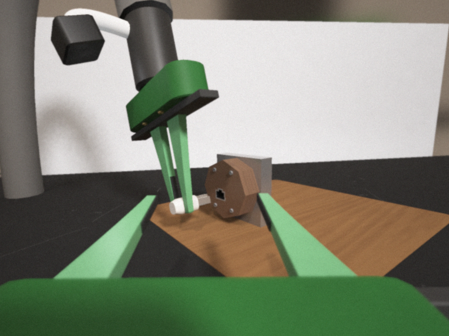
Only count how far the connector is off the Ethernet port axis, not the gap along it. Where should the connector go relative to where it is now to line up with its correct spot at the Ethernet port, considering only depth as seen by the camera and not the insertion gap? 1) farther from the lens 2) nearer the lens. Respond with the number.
2
